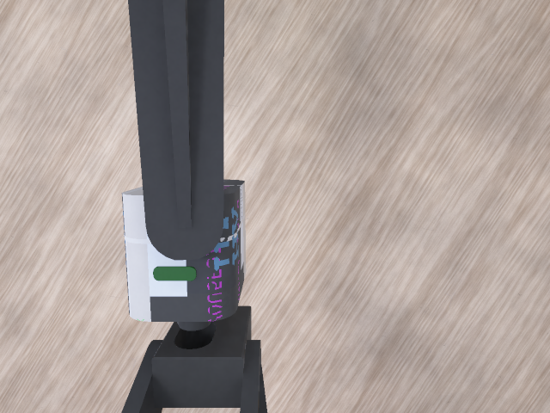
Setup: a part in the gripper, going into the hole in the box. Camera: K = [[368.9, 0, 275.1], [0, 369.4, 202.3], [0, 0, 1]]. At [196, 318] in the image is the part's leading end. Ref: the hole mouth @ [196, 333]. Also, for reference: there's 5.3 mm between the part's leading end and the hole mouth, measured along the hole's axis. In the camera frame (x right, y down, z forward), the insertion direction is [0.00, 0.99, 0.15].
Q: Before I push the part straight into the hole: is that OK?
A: Yes. It's lined up and straight, so slide it straight in.

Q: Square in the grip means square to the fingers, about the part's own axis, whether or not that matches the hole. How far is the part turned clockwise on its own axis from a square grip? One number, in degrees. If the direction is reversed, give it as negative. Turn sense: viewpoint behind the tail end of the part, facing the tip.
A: 9

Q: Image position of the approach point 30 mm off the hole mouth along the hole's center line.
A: [193, 245]

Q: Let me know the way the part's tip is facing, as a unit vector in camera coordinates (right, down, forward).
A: [0.00, 0.99, 0.15]

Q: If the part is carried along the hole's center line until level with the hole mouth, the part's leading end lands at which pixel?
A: [197, 333]
